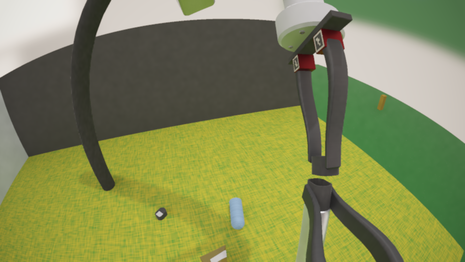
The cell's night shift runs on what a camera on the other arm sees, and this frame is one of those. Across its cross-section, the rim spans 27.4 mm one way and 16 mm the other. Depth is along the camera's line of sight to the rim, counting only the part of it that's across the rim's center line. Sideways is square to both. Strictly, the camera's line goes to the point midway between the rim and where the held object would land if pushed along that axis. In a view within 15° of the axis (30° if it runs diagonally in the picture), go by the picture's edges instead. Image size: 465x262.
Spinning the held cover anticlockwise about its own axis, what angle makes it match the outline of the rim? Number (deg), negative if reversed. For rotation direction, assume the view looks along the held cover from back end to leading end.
-1

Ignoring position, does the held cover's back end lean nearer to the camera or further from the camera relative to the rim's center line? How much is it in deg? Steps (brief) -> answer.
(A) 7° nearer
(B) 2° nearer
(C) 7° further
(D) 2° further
If it were straight, the held cover would be seen about 77° from end-on
It's seen about 84° from end-on
Its back end leans 84 - 77 = 7° further from the camera, so its leading end points nearer to the camera
Final answer: C

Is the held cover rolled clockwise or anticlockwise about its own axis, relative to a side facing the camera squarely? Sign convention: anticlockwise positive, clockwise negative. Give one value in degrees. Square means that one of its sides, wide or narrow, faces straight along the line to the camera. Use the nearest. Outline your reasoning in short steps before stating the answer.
Across its leading end, its midline runs from (315, 175) to (333, 173)
Square to the camera, that would run from (314, 174) to (335, 174)
So it's rolled about 29° anticlockwise
Final answer: 29
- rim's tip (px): (319, 181)
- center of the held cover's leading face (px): (324, 174)
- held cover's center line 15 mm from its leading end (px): (324, 158)
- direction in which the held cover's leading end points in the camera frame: [0.00, 0.99, -0.12]
